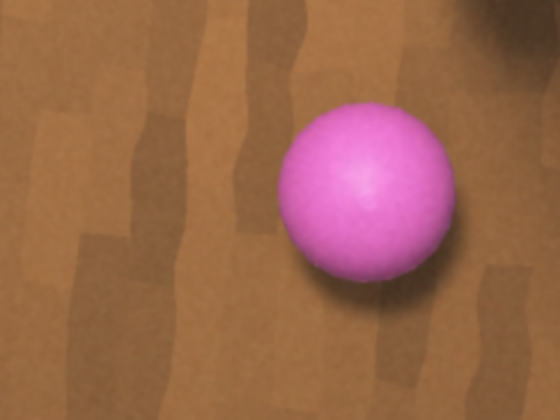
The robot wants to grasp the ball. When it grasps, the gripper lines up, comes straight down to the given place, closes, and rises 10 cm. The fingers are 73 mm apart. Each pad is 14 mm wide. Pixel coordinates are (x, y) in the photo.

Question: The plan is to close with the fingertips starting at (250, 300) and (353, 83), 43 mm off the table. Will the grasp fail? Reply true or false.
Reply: true
